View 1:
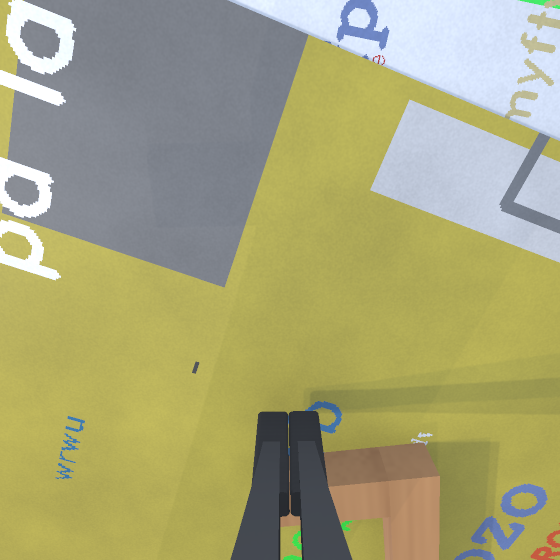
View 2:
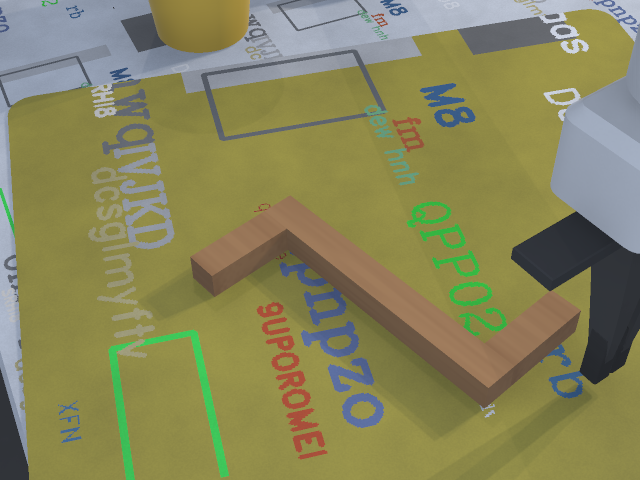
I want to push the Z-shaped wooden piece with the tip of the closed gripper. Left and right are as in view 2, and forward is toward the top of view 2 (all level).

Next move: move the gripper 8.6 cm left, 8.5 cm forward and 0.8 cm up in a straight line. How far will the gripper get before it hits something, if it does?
About 1.8 cm
